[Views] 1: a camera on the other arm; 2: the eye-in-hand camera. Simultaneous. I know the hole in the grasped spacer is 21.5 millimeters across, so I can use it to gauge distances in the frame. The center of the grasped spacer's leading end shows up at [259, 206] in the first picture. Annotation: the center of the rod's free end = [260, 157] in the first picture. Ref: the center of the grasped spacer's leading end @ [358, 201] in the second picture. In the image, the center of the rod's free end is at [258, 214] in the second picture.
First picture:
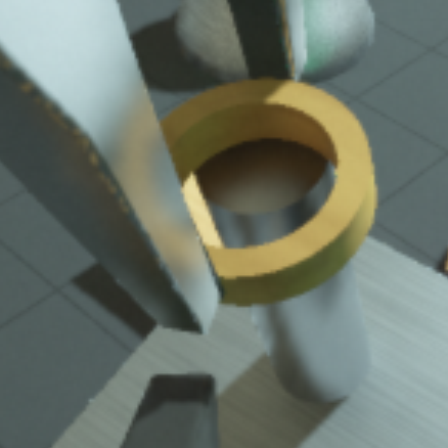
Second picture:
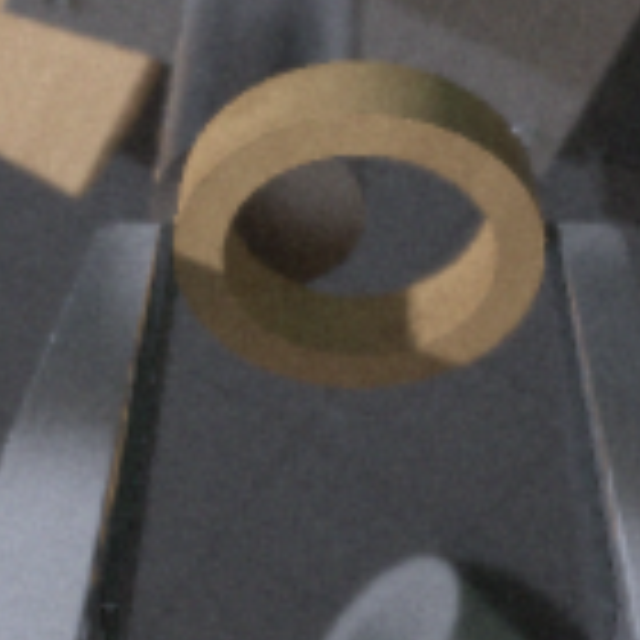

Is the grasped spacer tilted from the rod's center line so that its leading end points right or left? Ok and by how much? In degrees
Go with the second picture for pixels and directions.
0°
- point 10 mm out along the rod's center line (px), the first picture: [244, 103]
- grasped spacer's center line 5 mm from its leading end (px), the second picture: [359, 244]
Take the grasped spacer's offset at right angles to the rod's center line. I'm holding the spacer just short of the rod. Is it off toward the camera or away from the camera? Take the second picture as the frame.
It's off toward the camera.
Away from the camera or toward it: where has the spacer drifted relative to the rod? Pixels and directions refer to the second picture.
Toward it
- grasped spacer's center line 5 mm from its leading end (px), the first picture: [251, 181]
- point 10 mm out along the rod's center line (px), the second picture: [251, 303]
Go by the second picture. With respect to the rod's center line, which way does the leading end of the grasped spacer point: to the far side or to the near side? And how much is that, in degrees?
0°
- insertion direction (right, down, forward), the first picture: [0.13, 0.47, 0.87]
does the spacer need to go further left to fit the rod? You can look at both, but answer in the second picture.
yes
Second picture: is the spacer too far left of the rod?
no
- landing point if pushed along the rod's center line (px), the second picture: [358, 190]
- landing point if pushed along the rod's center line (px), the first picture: [261, 212]
